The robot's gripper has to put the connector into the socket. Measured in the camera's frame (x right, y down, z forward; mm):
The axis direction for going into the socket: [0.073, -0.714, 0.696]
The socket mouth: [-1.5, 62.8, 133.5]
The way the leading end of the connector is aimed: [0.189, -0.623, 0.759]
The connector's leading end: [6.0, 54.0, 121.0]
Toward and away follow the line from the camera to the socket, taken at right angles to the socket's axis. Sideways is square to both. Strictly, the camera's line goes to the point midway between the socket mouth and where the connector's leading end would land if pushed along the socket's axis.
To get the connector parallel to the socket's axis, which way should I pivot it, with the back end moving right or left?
Right
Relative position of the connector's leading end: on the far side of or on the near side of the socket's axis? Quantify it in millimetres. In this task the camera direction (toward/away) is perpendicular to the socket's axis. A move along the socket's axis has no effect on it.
Near side, 15.2 mm
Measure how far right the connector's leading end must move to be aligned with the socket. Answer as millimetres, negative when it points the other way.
-7.5
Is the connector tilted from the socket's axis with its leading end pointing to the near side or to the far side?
Far side
